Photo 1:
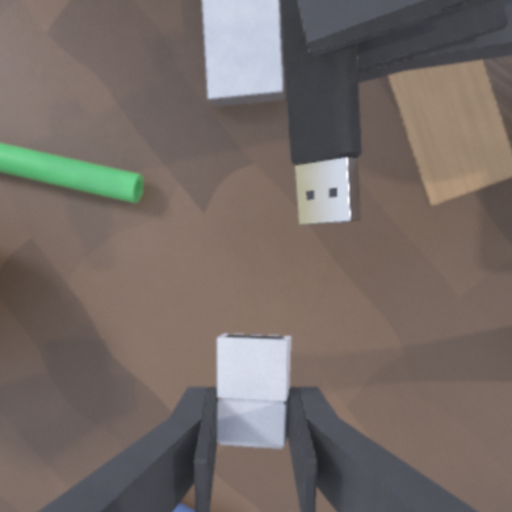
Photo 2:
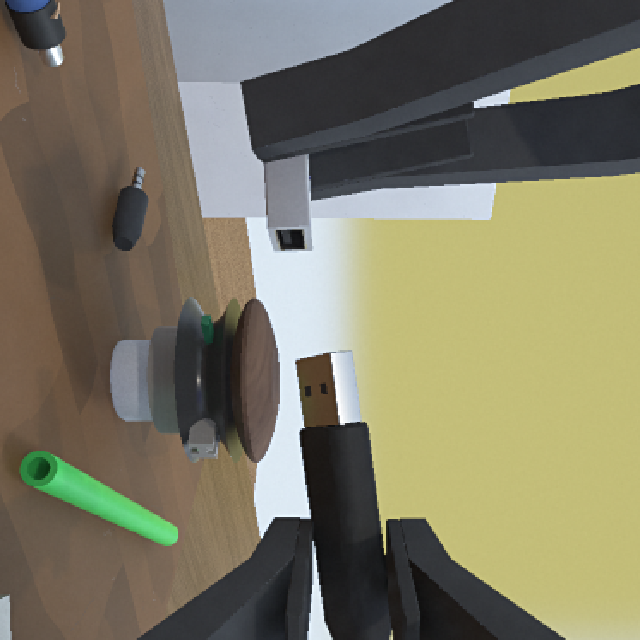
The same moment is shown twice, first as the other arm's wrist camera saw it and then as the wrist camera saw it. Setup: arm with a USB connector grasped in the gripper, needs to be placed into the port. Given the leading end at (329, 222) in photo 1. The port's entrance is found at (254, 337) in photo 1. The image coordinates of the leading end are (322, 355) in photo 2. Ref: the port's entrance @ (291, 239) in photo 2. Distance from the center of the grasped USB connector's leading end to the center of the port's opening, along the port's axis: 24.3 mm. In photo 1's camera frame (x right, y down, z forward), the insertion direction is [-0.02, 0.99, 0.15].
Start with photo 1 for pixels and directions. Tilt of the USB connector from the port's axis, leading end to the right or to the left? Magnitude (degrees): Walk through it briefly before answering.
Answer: Leading end at (329, 222)
30 mm back along its center line: (320, 62)
If it were straight, that would be at (335, 64)
The difference has a component of 16.0 px to the left
At about 5.25 px/mm, that's 16.0 / 5.25 = 3.0 mm
Its tail end leans asin(3.0 / 30) = 6° that way, so its leading end points to the right
=> Right, 6°
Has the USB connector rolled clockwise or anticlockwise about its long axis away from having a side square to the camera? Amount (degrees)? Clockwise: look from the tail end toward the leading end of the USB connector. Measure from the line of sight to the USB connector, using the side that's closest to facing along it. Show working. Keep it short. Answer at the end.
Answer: Across its leading end, its midline runs from (304, 224) to (355, 220)
Square to the camera, that would run from (299, 225) to (359, 220)
So it's rolled about 32° clockwise
=> Clockwise, 32°
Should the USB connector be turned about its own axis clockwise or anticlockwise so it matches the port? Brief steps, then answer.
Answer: Across its leading end, its midline runs from (304, 224) to (355, 220)
Matched to the port, that would run from (299, 225) to (359, 220)
So it's rolled about 31° clockwise
=> Anticlockwise
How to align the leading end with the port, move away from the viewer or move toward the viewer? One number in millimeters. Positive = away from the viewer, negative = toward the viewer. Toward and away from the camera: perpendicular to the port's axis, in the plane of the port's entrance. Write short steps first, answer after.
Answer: Photo 1: leading end at (329, 222), port at (254, 337)
Photo 2: leading end at (322, 355), port at (291, 239)
Let g be the gap along the axis, d the offset away from photo 1's camera, and s the offset to the right in photo 1
s ≈ 14.9 mm
In photo 1 it looks 23.2 mm out along the axis: 0.99 g + 0.13 d - 0.01 s = 23.2
In photo 2 it looks 4.3 mm across the axis (right is positive): -0.99 d - 0.13 s = 4.3
Solving: g = 24.4 mm, d = -6.3 mm
=> 6.3
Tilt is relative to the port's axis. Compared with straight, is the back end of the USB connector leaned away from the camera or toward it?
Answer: Toward the camera
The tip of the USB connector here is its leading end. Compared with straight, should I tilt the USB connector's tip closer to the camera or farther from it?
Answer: Closer to the camera.
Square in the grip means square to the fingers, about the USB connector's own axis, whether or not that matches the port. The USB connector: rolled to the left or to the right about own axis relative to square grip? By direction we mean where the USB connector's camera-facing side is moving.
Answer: Left
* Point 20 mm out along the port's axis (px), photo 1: (256, 244)
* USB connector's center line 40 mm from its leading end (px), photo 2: (353, 585)
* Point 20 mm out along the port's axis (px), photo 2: (296, 345)
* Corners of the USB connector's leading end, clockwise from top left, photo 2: (294, 359), (329, 351), (353, 349), (316, 357)
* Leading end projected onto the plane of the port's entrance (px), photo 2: (315, 211)
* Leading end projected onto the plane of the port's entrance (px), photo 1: (324, 342)
